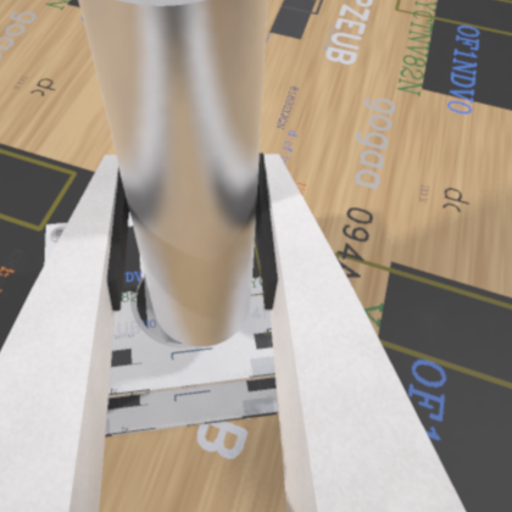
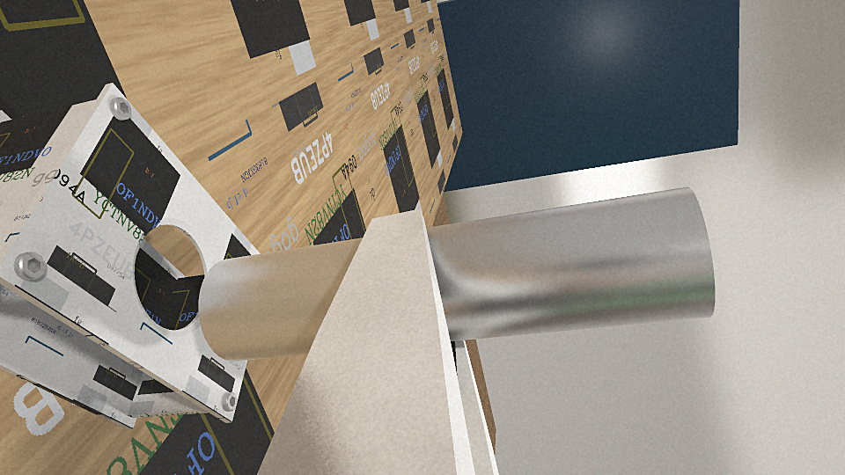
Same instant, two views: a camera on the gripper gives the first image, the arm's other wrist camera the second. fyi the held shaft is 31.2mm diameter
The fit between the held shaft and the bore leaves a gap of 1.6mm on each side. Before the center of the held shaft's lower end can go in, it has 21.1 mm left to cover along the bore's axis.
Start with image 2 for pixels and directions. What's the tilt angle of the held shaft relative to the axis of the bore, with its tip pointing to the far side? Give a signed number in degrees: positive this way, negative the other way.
3
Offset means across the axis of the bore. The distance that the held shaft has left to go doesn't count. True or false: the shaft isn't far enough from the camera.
True
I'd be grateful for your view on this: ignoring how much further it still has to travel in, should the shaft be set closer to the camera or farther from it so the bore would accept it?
farther
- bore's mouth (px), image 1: (183, 295)
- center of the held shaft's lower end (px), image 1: (201, 298)
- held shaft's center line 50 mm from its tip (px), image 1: (194, 215)
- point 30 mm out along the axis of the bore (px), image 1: (182, 252)
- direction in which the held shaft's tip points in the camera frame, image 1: [0.04, 0.63, 0.78]
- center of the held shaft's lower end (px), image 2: (233, 309)
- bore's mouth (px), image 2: (177, 276)
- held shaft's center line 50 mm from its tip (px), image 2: (384, 290)
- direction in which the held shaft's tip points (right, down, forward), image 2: [-0.95, 0.14, 0.29]
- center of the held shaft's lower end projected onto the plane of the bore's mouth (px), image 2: (174, 316)
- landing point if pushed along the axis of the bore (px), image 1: (201, 326)
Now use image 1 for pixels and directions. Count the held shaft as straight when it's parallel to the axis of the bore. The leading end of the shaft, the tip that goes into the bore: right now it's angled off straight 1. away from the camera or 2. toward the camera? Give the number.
1
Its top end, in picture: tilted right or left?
left
